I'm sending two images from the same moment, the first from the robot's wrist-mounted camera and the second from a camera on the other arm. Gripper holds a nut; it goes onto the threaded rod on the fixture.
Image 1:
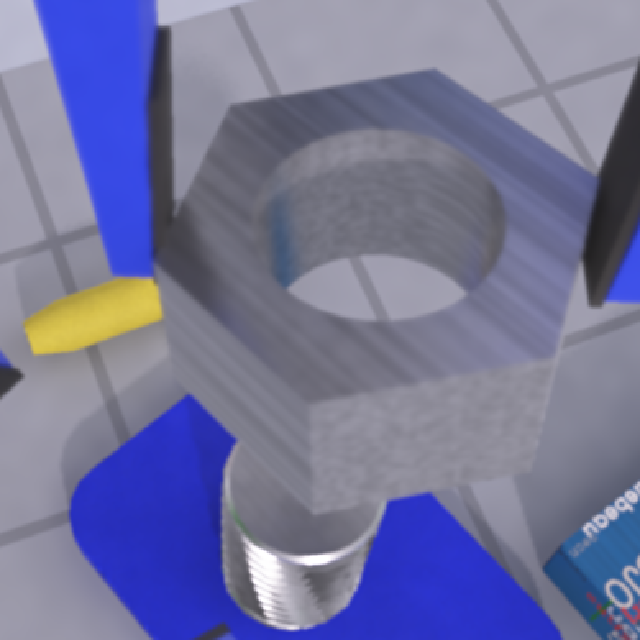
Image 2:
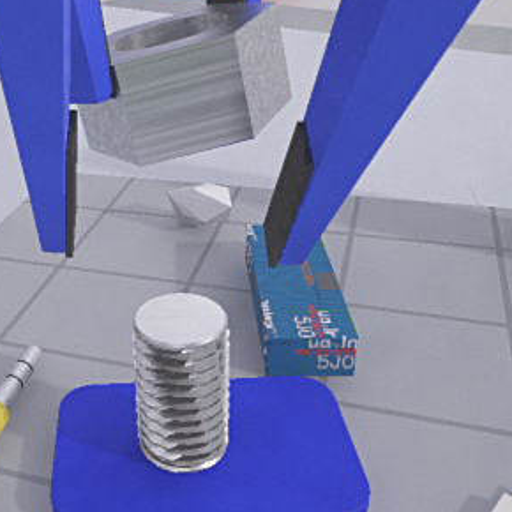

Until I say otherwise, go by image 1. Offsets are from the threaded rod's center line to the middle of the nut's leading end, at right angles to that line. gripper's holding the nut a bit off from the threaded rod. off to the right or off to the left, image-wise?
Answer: to the right
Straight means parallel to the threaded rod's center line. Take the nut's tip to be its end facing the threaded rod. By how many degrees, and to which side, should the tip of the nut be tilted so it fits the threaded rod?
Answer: 7° to the left
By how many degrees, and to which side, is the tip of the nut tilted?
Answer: 7° to the right
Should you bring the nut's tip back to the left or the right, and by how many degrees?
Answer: The left, 7°
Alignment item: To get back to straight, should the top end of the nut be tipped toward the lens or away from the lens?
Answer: The top end should be tipped 9° toward the lens.
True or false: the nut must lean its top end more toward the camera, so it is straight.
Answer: True
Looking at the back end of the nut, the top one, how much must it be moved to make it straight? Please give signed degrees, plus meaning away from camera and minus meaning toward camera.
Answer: -9°
